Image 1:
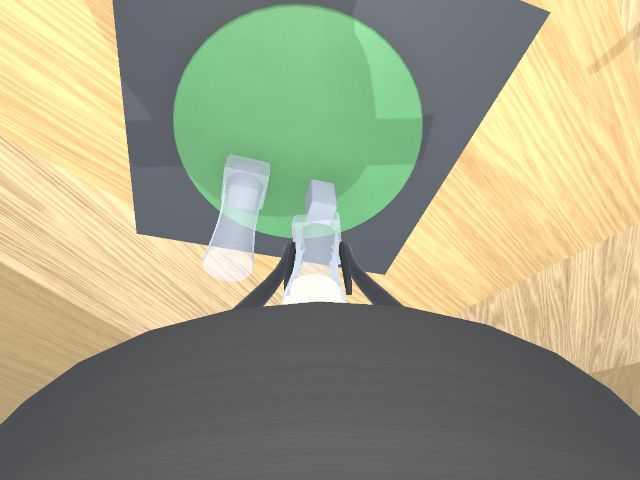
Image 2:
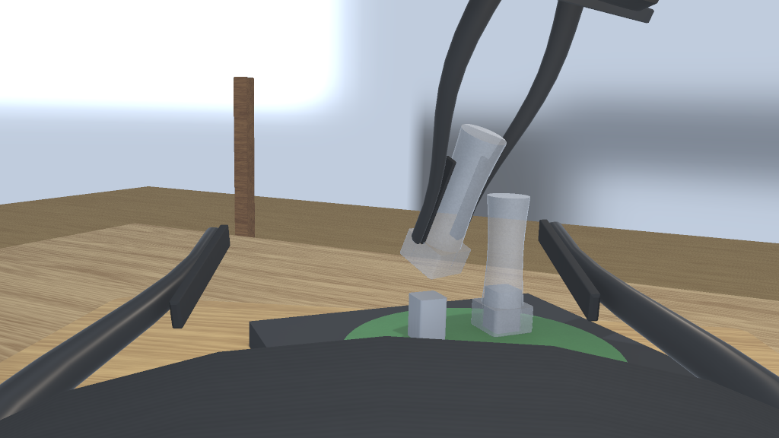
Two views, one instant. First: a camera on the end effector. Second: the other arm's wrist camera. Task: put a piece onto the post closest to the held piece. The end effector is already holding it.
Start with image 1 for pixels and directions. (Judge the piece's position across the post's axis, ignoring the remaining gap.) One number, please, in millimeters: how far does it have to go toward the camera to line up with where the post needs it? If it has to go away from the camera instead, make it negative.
+1 mm
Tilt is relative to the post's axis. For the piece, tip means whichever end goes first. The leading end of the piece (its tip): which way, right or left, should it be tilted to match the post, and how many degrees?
Left, 2°
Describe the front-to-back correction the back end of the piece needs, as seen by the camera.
Leaning away from the camera
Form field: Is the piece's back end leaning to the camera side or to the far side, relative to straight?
The back end leans 24° to the camera side.
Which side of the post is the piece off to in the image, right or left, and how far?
Left, 2 mm
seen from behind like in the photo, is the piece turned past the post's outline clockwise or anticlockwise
anticlockwise
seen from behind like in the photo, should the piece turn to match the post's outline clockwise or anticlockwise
clockwise
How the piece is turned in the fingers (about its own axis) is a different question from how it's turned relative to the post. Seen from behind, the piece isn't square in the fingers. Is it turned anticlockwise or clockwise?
anticlockwise
